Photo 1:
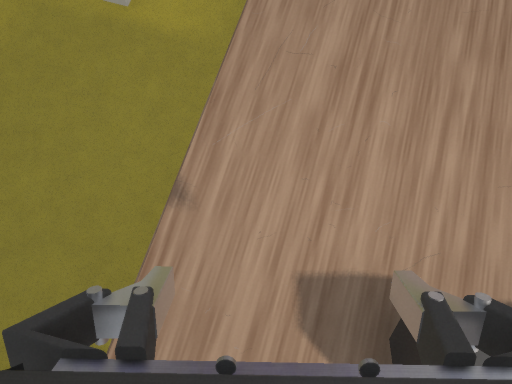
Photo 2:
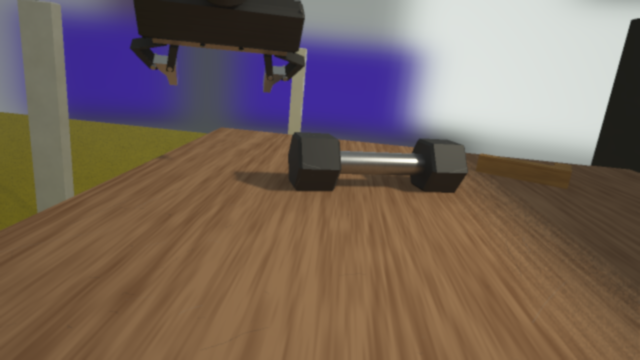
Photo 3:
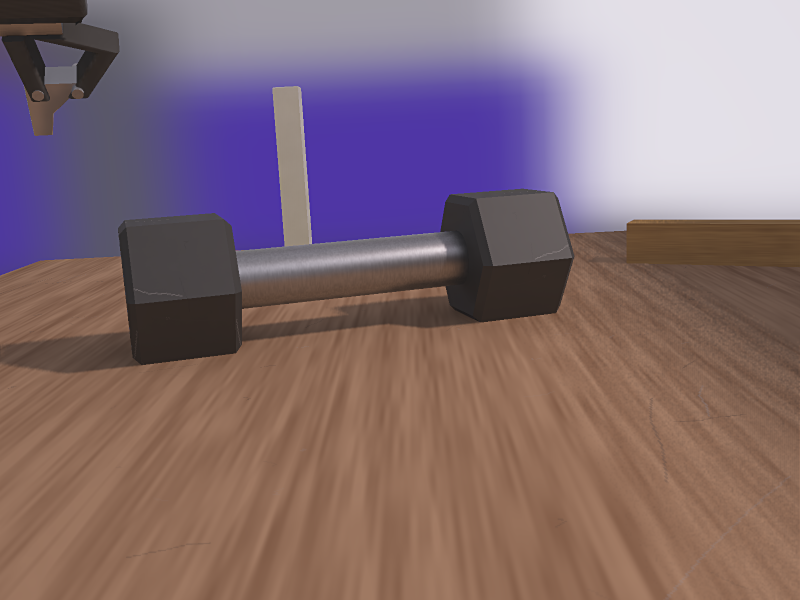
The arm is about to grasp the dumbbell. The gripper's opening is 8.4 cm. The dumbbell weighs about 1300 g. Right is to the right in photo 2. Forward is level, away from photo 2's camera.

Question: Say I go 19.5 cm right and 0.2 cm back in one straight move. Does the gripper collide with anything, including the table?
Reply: No.
